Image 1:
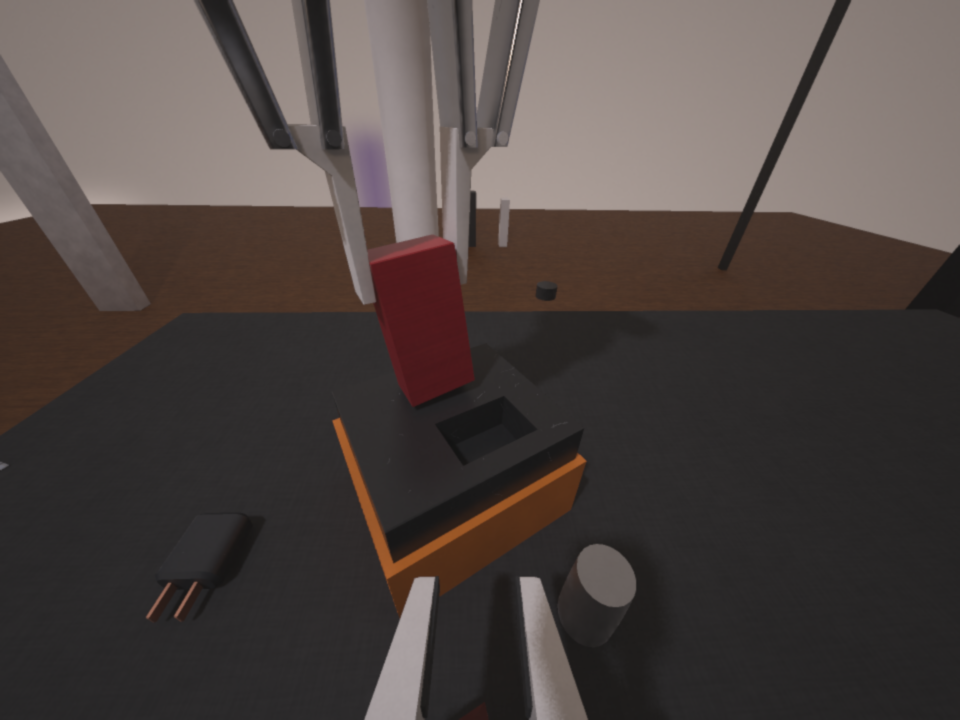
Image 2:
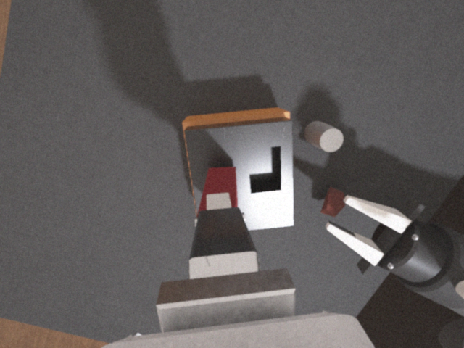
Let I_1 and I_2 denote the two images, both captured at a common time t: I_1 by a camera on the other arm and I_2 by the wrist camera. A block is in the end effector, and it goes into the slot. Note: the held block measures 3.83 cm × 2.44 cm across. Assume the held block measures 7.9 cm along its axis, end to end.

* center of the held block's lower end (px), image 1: (436, 383)
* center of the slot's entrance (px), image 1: (486, 426)
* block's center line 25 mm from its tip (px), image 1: (428, 346)
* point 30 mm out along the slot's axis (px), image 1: (488, 381)
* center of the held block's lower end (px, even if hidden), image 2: (223, 186)
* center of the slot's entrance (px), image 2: (265, 170)
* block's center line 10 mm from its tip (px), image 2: (223, 191)
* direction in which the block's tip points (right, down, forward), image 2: [0.02, -0.43, 0.90]
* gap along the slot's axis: 4.8 mm
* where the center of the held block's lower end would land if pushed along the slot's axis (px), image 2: (223, 184)
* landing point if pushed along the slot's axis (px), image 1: (436, 389)
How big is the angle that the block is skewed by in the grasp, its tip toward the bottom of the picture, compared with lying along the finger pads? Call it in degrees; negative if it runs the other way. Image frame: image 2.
-5
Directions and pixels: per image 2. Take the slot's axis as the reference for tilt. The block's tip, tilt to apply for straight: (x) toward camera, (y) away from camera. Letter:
y
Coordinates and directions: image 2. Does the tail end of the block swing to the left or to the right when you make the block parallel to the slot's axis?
right
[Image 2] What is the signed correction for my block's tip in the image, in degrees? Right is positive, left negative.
-6°
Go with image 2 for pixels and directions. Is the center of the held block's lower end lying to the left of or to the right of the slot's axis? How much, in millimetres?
left, 41.2 mm
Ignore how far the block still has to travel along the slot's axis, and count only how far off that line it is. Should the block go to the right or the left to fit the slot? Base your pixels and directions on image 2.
It should go to the right.
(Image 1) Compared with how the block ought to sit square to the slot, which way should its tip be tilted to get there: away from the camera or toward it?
Away from the camera
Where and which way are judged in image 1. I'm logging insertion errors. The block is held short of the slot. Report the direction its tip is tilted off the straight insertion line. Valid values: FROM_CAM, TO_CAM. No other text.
TO_CAM
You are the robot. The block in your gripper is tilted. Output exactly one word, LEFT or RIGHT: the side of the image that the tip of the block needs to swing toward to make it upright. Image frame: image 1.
LEFT
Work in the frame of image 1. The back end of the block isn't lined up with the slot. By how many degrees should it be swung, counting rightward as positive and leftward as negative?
+7°
